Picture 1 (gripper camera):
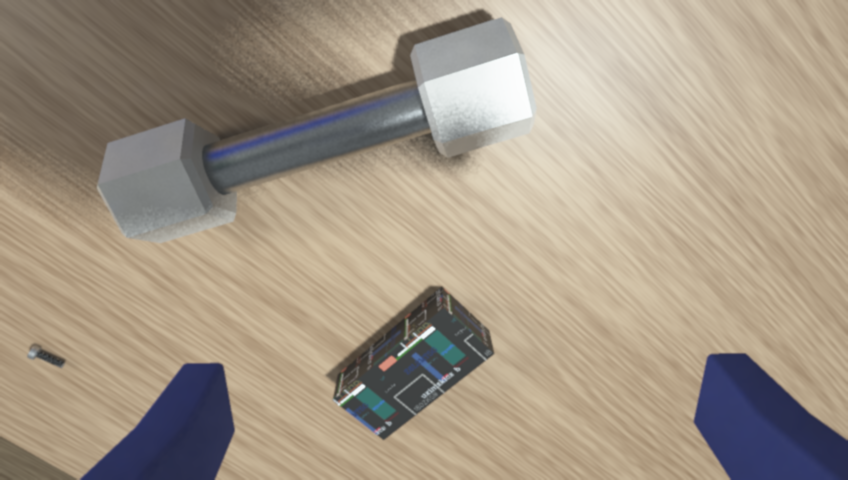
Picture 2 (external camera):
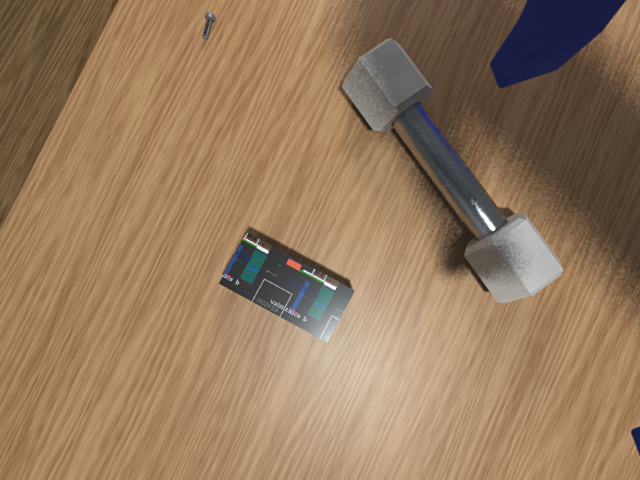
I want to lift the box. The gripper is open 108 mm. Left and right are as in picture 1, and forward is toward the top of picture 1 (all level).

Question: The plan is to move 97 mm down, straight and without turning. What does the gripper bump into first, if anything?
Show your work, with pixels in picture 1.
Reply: Path of the gripper's tip: (465, 394) to (445, 232)
Height above the table: 173 mm to 77 mm
Nothing is in the way.
Answer: Nothing

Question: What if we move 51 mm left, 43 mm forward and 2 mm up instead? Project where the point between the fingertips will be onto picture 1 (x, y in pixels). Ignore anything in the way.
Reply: (213, 225)

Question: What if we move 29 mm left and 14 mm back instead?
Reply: (343, 443)
